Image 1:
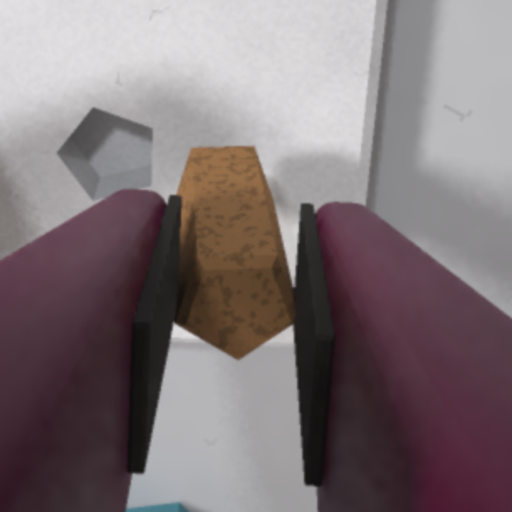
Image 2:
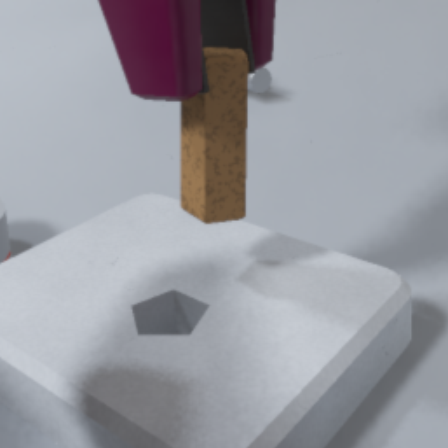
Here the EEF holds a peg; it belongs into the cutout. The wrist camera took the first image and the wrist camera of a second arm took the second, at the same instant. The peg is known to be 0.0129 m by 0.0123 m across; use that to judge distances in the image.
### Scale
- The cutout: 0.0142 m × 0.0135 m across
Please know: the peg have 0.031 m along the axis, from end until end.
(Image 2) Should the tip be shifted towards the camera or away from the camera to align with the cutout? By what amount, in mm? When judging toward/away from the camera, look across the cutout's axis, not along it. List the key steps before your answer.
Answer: Image 2: tip at (215, 212), cutout at (168, 313)
Image 1: tip at (223, 183), cutout at (109, 155)
Let g be the gap along the axis, d the offset away from image 2's camera, and s the offset to the right in image 2
s ≈ 9.7 mm
In image 2 it looks 17.0 mm out along the axis: 0.84 g + 0.54 d - 0.02 s = 17.0
In image 1 it looks -1.0 mm out along the axis: 0.38 g - 0.79 d + 0.48 s = -1.0
Solving: g = 12.1 mm, d = 13.0 mm
Final answer: 13.0 mm towards

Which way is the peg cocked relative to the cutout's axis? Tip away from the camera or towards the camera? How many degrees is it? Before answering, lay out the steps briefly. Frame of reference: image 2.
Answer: If it were straight, the peg would be seen about 64° from end-on
It's seen about 66° from end-on
Its tail end leans 66 - 64 = 2° away from the camera, so its tip points towards the camera
Final answer: 2° towards

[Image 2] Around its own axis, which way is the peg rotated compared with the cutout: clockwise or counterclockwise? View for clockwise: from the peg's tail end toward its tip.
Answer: counterclockwise

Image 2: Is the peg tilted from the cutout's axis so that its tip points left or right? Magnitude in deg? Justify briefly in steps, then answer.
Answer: Tip at (215, 212)
30 mm back along its center line: (217, 57)
If it were straight, that would be at (208, 58)
The difference has a component of 9.5 px right
At about 5.48 px/mm, that's 9.5 / 5.48 = 1.7 mm
Its tail end leans asin(1.7 / 30) = 3° that way, so its tip points left
Final answer: 3° left
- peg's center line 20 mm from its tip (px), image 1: (232, 257)
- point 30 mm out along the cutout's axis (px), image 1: (78, 252)
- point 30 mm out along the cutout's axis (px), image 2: (157, 150)
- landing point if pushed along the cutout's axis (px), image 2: (218, 270)
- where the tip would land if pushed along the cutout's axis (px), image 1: (224, 149)

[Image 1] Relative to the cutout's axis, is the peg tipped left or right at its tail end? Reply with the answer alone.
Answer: right

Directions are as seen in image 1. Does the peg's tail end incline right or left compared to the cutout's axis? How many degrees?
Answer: 4° right
